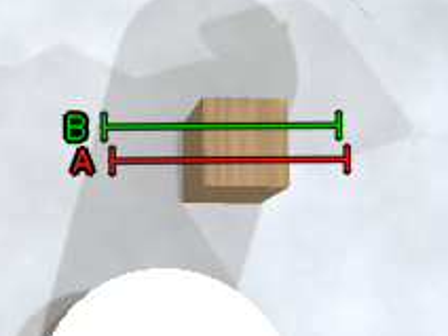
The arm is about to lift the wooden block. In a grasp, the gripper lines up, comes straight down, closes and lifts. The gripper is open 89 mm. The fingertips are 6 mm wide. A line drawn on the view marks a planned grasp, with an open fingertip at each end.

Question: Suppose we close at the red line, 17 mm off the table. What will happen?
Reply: It's held firmly, and lifts cleanly.
